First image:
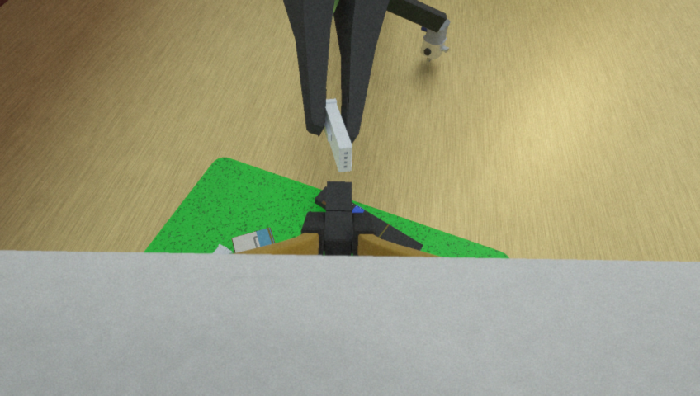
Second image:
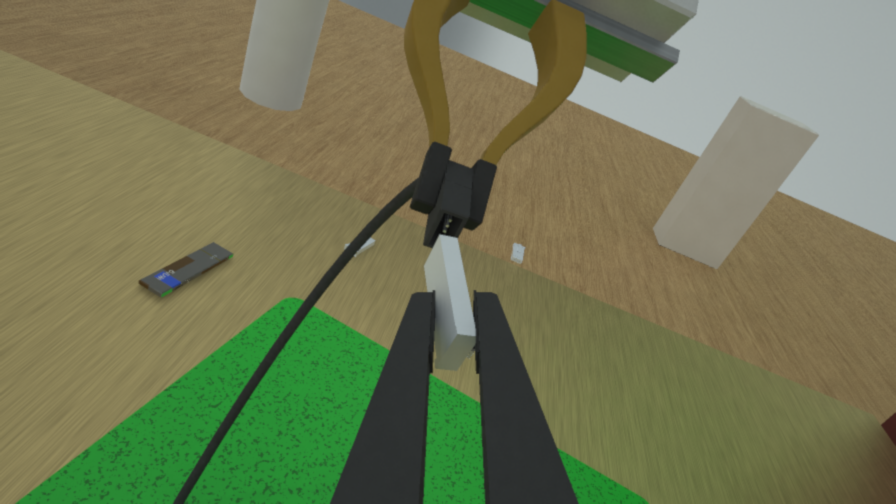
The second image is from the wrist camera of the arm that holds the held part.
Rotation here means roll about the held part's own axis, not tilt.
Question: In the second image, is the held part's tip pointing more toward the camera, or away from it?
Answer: away
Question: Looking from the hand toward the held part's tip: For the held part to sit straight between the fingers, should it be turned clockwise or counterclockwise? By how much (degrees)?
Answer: counterclockwise, 22°
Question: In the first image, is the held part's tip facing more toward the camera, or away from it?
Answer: toward
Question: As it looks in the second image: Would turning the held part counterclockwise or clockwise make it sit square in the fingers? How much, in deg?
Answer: counterclockwise, 22°
